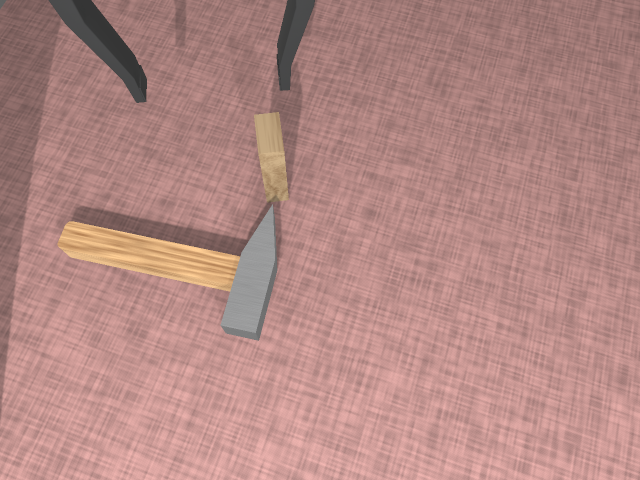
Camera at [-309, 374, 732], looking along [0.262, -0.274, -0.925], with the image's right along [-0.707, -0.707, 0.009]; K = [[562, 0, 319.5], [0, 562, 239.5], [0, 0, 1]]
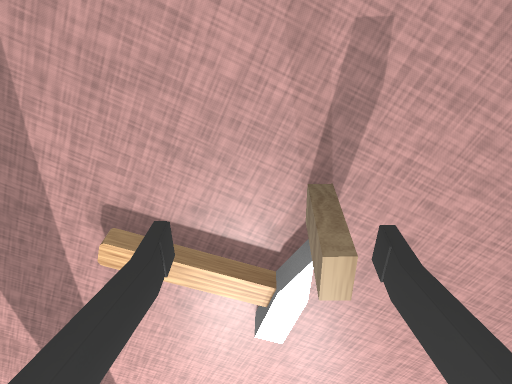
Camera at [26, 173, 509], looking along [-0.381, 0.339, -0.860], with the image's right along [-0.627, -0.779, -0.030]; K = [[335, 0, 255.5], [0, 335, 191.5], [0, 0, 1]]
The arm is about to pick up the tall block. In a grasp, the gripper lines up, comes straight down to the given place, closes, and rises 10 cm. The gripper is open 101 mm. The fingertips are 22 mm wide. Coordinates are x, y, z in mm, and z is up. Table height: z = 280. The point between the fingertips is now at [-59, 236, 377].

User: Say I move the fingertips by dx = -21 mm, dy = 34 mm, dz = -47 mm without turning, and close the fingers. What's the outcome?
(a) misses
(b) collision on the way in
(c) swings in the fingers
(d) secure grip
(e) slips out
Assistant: b

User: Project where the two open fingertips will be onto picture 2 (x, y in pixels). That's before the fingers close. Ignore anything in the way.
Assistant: [176, 238] and [325, 241]

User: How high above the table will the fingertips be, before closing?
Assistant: 50 mm
